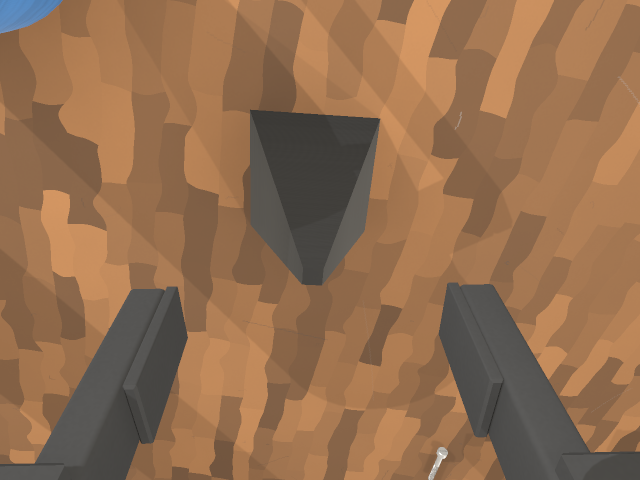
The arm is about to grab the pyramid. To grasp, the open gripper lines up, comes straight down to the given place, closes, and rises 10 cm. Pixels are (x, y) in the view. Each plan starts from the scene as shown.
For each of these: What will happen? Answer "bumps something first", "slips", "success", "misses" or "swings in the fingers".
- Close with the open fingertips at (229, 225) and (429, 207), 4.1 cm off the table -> success
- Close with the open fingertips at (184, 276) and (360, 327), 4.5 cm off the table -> misses
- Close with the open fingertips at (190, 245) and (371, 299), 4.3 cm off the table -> slips
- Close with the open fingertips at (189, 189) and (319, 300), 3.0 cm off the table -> slips
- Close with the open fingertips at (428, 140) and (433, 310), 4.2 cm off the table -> misses
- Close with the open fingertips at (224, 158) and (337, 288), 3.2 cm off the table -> slips
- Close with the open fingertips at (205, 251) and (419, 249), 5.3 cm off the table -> success
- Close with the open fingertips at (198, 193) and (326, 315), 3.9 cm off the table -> slips
